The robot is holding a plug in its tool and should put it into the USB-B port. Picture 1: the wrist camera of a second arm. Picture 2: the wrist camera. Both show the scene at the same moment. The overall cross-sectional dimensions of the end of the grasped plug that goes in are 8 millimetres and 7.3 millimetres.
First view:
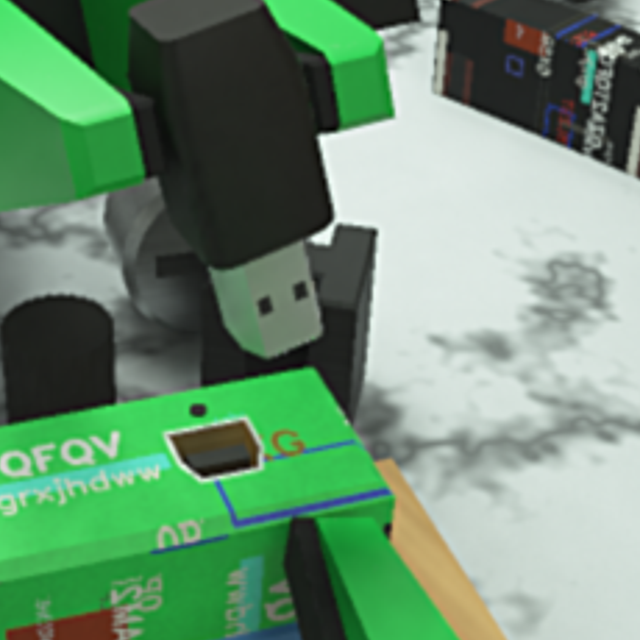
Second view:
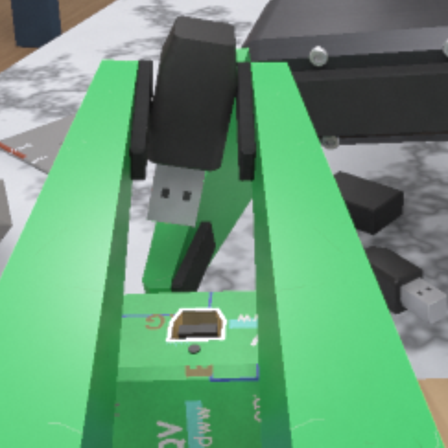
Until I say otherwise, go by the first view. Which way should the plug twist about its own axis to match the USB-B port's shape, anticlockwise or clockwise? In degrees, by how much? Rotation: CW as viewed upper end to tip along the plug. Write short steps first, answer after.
Across its tip, its midline runs from [240, 346] to [317, 313]
Matched to the USB-B port, that would run from [239, 344] to [318, 314]
So it's rolled about 3° anticlockwise
Answer: Clockwise, 3°
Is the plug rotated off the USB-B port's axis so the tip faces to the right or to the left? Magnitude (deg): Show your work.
Tip at [278, 329]
30 mm back along its center line: [205, 42]
If it were straight, that would be at [290, 32]
The difference has a component of 84.8 px to the left
At about 12.12 px/mm, that's 84.8 / 12.12 = 7.0 mm
Its upper end leans asin(7.0 / 30) = 13° that way, so its tip points to the right
Answer: Right, 13°
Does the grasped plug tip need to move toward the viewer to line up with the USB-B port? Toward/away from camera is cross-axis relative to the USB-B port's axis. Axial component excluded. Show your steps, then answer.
The first view: tip at [278, 329], USB-B port at [218, 450]
The second view: tip at [171, 211], USB-B port at [197, 324]
Let g be the gap along the axis, d the offset away from the first view's camera, and s the offset to the right in the first view
s ≈ 5.5 mm
In the first view it looks 11.4 mm out along the axis: 0.77 g + 0.64 d - 0.01 s = 11.4
In the second view it looks 18.2 mm out along the axis: 0.82 g - 0.51 d + 0.26 s = 18.2
Solving: g = 18.1 mm, d = -3.8 mm
Answer: No
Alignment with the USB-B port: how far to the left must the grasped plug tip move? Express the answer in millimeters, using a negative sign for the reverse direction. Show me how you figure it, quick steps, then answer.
Tip at [278, 329], USB-B port at [218, 450]
Gap along the axis ≈ 18.1 mm
Pushed straight in, it lands at [271, 476]
Its miss has a component of 54.1 px to the right
Scale that way ≈ 9.82 px/mm
Offset = 54.1 / 9.82 = 5.5 mm
Answer: 5.5
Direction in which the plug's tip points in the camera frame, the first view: [0.27, 0.76, 0.59]
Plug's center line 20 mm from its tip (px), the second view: [191, 106]
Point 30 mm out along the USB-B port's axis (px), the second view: [187, 160]
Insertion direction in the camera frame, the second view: [0.03, 0.96, 0.26]
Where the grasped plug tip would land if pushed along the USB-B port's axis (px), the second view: [178, 305]
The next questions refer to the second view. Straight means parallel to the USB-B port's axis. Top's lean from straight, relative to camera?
5° toward the camera.
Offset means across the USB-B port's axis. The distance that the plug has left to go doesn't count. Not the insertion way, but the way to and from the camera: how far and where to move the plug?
6.0 mm closer to the camera
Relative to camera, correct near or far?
Near
